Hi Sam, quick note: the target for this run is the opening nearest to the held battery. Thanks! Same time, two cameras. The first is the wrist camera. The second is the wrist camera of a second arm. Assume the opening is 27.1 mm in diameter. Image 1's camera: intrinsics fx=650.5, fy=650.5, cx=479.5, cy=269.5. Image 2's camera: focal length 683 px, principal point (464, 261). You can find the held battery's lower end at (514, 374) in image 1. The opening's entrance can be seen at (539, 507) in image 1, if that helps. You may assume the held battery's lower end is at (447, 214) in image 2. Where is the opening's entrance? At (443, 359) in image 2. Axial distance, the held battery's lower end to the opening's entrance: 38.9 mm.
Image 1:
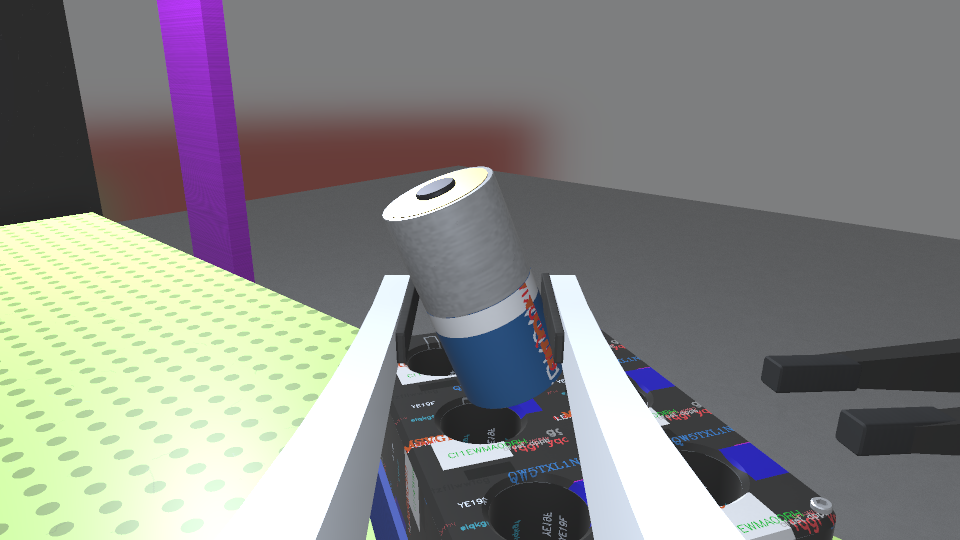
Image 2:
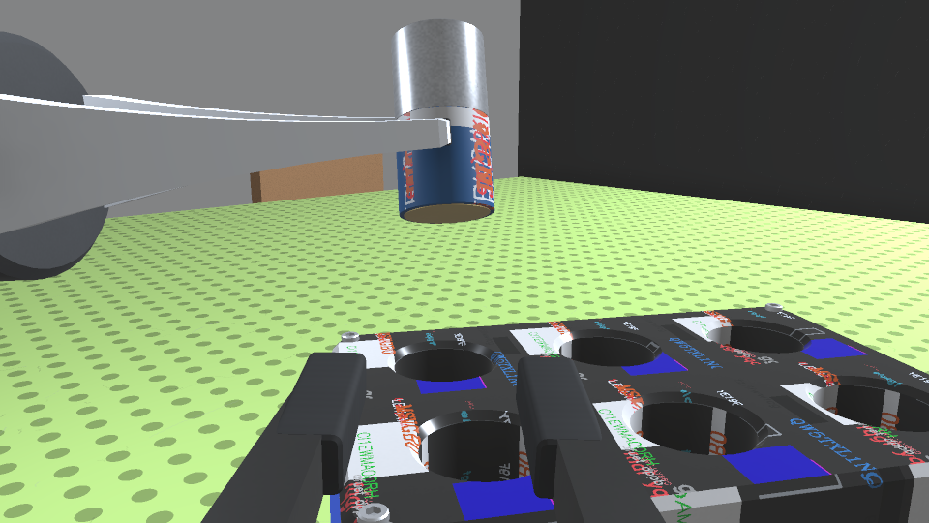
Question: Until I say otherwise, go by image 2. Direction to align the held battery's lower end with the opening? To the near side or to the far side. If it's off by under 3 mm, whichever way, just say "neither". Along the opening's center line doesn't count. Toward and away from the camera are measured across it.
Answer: near side
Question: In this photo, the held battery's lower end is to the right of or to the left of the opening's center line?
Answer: right
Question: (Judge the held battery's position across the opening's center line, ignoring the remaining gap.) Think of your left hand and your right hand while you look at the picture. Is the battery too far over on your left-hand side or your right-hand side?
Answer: It's too far over on the right-hand side.
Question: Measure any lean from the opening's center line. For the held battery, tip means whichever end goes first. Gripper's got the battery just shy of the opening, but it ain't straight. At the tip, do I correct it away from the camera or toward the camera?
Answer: Away
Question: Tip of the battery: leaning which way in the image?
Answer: Right
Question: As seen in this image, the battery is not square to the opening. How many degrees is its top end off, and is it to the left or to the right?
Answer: 3 degrees, to the left
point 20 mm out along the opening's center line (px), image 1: (541, 441)
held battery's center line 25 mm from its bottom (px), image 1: (478, 288)
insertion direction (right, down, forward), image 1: [0.00, 0.95, 0.31]
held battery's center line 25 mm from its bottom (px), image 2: (442, 126)
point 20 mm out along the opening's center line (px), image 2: (442, 288)
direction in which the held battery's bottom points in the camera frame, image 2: [0.06, 0.99, -0.14]
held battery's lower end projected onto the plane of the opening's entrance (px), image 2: (448, 350)
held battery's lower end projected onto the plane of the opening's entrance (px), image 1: (512, 507)
